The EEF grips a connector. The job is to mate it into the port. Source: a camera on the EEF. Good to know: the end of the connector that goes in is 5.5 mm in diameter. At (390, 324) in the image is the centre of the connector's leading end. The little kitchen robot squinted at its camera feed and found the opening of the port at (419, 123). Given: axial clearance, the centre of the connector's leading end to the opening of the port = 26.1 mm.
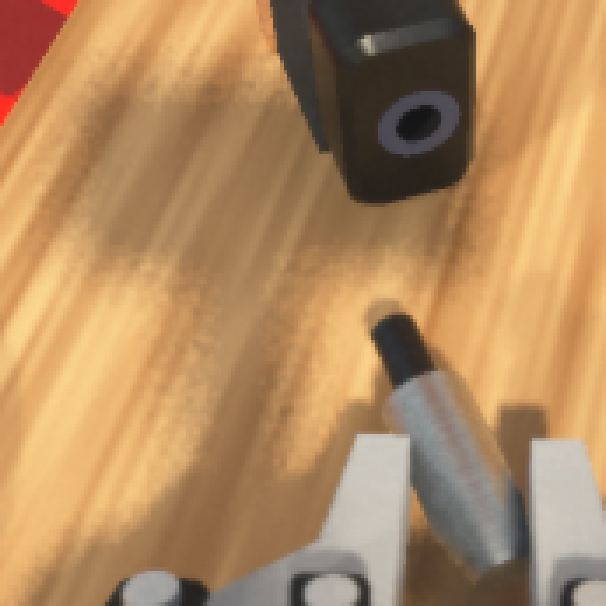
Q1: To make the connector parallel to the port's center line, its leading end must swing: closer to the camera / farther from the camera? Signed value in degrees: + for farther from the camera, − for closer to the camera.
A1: -1

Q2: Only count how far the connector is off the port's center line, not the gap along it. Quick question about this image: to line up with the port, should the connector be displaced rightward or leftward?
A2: It should be displaced rightward.

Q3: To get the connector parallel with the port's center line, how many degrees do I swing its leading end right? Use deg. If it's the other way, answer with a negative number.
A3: +1

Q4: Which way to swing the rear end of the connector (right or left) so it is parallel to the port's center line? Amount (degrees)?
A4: Left, 1 degree
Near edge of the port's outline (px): (413, 107)
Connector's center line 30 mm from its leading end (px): (491, 544)
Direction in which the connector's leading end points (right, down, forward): [-0.40, -0.77, 0.51]
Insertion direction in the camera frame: [-0.38, -0.78, 0.49]
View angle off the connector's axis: 56 degrees
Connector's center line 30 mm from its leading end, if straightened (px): (485, 549)
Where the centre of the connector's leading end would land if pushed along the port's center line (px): (322, 163)
